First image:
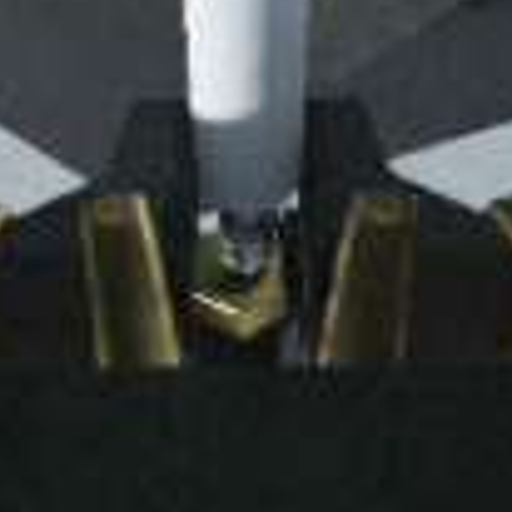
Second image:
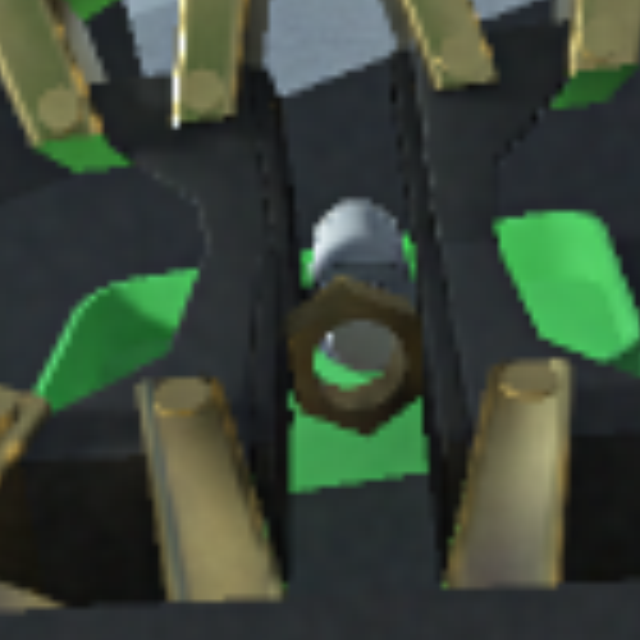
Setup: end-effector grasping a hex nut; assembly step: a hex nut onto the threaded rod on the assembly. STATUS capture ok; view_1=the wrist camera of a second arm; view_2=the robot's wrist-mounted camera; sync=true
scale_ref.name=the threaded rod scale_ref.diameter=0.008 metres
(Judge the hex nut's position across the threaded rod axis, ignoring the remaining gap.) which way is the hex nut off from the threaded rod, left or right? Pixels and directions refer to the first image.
left

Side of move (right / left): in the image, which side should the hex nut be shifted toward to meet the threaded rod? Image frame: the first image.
Right

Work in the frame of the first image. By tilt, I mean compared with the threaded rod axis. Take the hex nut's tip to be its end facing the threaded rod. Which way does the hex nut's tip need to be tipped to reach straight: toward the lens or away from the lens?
Away from the lens, by 7°.

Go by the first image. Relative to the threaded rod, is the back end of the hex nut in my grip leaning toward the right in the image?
Yes

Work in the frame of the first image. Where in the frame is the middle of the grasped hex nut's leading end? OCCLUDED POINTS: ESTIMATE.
(236, 266)

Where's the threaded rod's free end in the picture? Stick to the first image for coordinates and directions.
(249, 249)

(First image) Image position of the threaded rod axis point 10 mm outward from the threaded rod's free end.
(249, 294)

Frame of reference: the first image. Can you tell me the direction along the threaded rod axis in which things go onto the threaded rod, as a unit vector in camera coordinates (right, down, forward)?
[0.00, -0.73, -0.68]

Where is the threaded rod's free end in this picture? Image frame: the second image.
(366, 338)

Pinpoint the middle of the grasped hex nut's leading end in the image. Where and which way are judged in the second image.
(349, 344)

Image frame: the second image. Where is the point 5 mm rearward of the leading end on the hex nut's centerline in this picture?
(357, 359)

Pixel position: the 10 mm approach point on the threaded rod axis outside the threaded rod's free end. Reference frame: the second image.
(368, 358)

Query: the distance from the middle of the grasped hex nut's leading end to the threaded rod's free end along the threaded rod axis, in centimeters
0.33

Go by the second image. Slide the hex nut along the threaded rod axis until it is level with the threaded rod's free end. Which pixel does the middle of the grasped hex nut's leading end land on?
(349, 337)

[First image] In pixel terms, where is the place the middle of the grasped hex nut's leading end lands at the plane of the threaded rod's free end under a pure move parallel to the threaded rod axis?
(236, 250)
